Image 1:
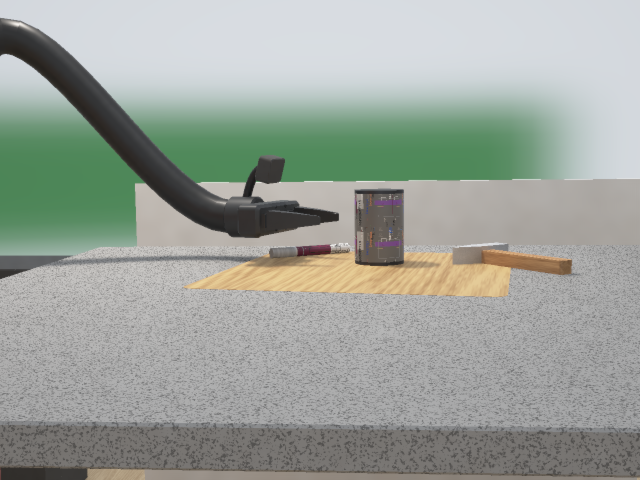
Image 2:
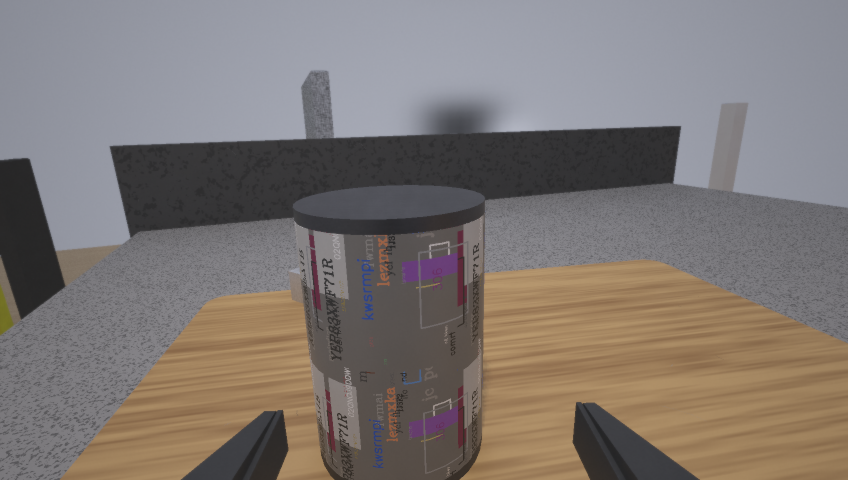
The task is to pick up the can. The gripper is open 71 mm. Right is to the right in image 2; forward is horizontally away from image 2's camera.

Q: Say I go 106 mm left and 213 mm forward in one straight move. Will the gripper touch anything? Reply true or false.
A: true
